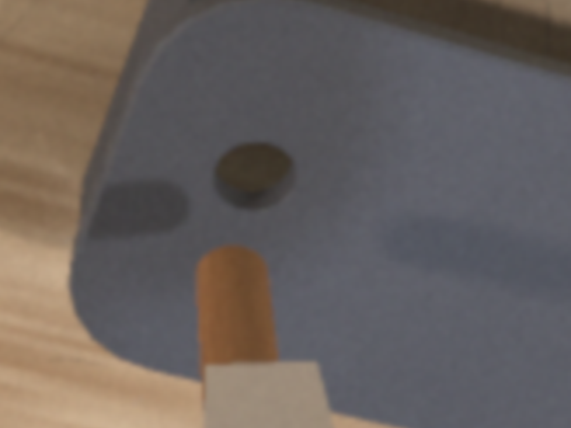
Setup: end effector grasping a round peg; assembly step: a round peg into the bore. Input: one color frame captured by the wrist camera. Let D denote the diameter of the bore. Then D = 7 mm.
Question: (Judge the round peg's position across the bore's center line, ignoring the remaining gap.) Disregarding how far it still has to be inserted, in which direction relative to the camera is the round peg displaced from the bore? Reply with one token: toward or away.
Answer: away

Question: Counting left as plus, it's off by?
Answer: 2.6 mm
